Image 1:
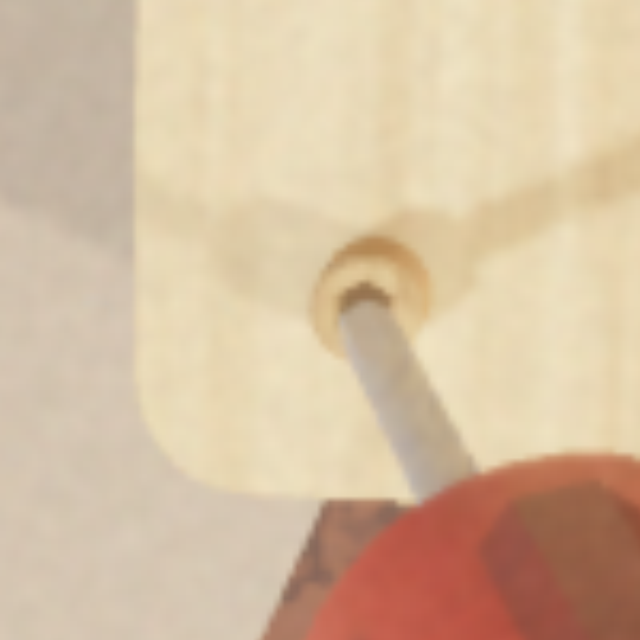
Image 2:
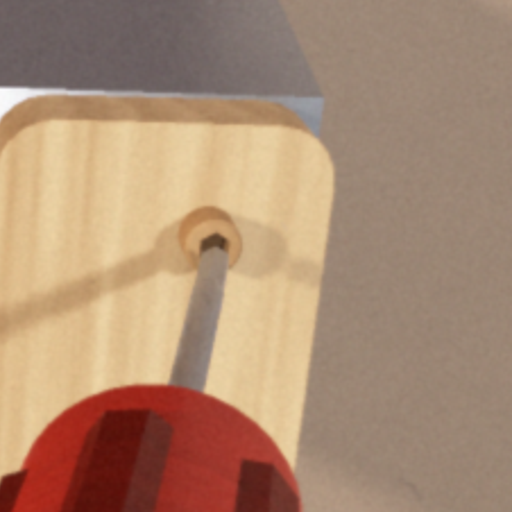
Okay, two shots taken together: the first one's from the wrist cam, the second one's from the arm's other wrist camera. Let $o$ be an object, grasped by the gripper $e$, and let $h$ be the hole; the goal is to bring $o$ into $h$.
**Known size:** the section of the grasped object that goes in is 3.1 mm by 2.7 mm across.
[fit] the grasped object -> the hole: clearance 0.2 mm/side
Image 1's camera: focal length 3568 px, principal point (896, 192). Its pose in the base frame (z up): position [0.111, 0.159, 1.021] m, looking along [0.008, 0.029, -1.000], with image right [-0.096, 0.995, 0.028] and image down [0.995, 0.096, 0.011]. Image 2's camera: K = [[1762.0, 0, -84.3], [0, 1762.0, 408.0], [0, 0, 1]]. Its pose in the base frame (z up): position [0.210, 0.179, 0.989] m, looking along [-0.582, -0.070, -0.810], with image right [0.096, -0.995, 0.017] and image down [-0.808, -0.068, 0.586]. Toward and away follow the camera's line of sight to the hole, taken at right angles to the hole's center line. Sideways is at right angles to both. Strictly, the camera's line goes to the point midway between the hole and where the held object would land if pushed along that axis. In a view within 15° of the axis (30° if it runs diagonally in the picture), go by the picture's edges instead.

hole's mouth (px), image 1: (365, 312)
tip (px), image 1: (366, 327)
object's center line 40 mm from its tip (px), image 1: (492, 571)
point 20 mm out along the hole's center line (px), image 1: (311, 412)
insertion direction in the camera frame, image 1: [-0.02, -0.20, 0.98]
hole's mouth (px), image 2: (214, 248)
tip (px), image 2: (215, 260)
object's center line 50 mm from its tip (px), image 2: (166, 470)
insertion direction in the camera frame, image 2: [-0.02, -0.42, 0.91]
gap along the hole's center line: 3 mm
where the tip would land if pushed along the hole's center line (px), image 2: (209, 248)
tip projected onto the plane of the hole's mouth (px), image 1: (374, 311)
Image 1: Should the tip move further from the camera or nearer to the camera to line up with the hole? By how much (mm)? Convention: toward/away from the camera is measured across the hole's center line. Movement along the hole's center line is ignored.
0 mm
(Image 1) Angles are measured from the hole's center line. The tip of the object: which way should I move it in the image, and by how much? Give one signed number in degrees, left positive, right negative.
-13.2°
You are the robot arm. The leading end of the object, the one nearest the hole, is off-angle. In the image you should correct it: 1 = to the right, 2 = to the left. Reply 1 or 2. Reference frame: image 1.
1
